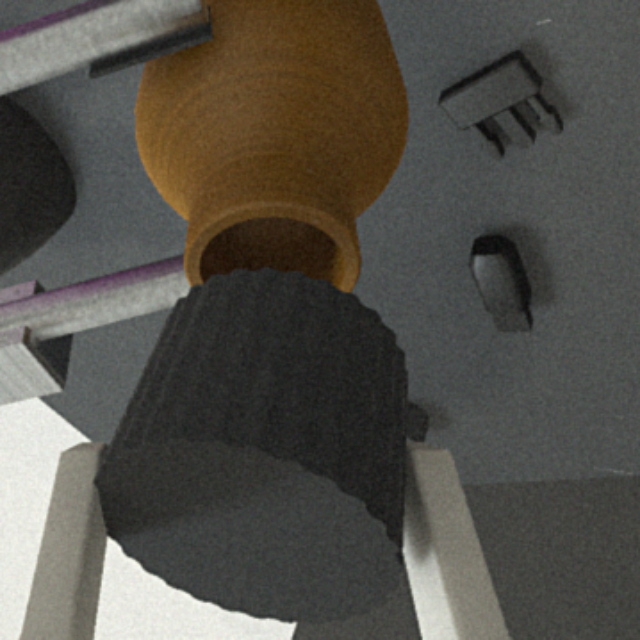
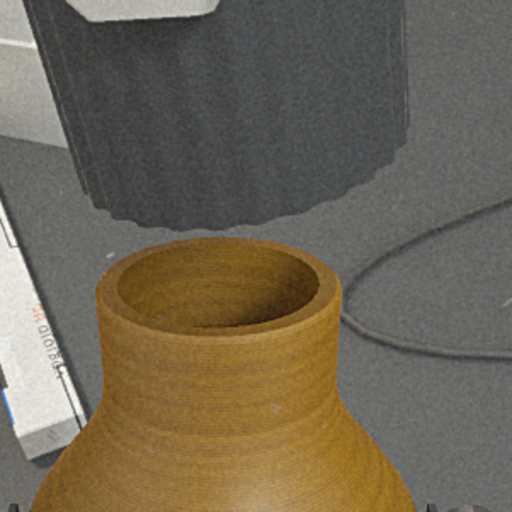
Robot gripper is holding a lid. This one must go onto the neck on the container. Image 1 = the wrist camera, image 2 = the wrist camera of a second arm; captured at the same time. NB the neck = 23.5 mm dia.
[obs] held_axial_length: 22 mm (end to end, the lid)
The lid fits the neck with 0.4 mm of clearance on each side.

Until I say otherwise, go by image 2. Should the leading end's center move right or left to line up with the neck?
left
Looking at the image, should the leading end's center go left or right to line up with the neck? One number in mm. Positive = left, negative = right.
+2
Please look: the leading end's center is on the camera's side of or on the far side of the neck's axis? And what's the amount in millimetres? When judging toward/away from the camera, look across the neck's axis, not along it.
0 mm
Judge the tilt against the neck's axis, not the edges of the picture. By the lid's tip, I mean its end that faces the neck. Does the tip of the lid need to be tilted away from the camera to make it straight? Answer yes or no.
no
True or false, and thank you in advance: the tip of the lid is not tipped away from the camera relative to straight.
False
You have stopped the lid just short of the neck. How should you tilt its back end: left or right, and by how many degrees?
Right, 9°
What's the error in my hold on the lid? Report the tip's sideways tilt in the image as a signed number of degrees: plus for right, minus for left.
9°
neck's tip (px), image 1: (271, 270)
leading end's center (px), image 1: (281, 363)
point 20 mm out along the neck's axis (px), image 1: (273, 404)
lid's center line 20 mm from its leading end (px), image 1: (244, 519)
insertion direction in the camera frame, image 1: [0.05, -0.66, 0.75]
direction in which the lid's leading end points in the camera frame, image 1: [0.25, -0.56, 0.79]
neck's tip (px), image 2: (218, 281)
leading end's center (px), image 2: (241, 142)
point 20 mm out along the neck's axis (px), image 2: (214, 62)
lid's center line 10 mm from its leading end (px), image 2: (220, 27)
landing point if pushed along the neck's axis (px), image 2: (241, 279)
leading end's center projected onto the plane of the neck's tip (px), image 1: (279, 281)
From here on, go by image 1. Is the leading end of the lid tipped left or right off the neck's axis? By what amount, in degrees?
right, 11 degrees
